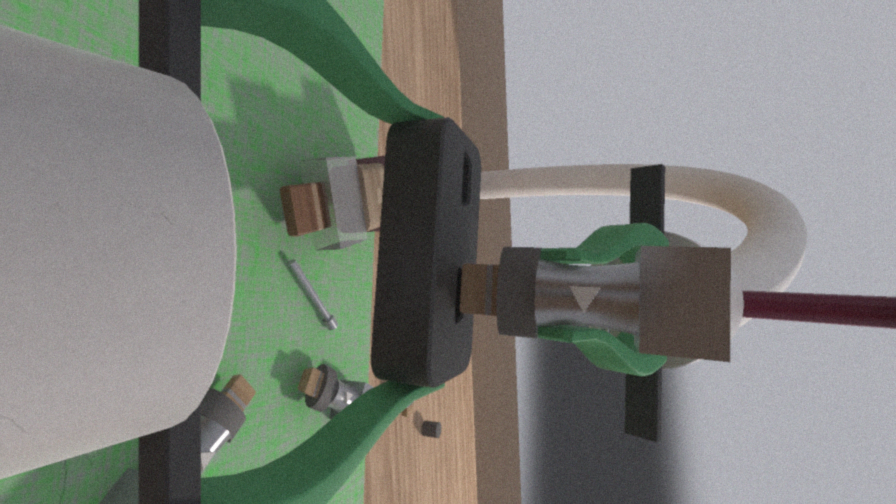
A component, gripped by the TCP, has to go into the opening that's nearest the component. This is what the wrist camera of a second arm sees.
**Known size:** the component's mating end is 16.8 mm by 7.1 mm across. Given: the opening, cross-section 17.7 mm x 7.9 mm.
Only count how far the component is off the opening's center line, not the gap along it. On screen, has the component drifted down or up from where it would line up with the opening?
Up
